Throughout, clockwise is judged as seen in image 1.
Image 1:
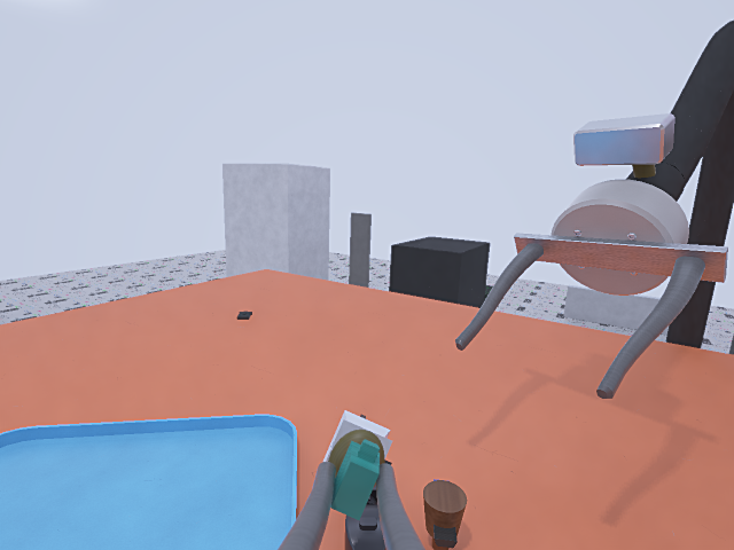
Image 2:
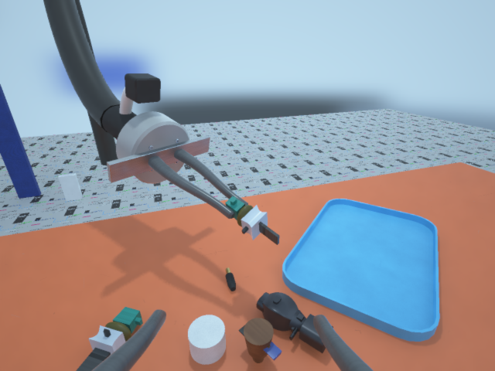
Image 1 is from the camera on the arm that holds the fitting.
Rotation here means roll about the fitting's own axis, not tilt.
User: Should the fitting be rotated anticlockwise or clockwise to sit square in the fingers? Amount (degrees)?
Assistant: 21° anticlockwise
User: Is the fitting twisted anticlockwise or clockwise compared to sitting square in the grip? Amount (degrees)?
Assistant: 21° clockwise
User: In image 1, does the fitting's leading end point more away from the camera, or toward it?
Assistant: away
